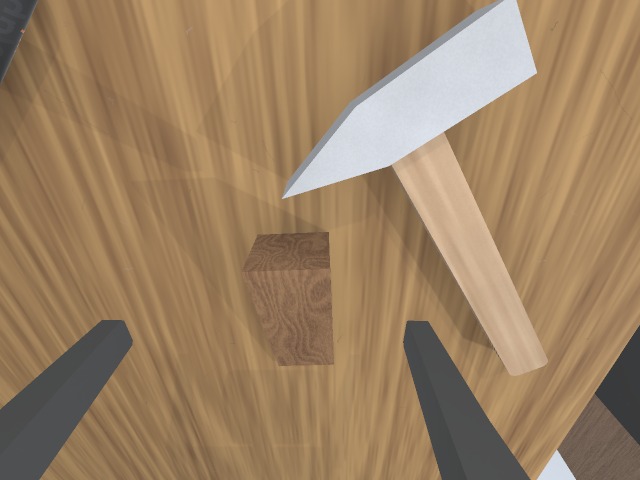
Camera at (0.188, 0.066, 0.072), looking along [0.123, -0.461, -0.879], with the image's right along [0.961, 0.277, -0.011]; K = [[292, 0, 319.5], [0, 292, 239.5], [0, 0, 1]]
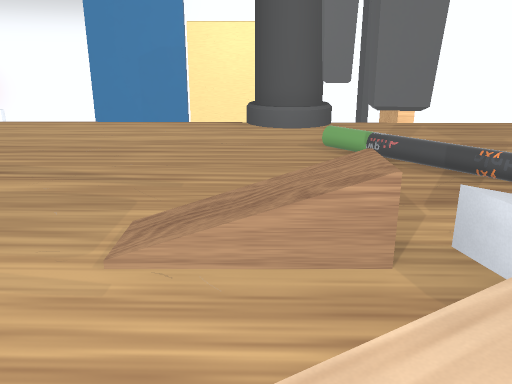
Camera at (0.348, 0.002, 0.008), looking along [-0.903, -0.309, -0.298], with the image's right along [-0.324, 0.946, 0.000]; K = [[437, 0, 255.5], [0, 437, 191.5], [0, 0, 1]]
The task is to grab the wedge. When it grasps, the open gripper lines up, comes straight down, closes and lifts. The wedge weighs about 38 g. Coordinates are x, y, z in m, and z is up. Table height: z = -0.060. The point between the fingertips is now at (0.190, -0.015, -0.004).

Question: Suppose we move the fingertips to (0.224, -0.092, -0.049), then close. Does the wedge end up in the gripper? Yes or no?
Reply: No
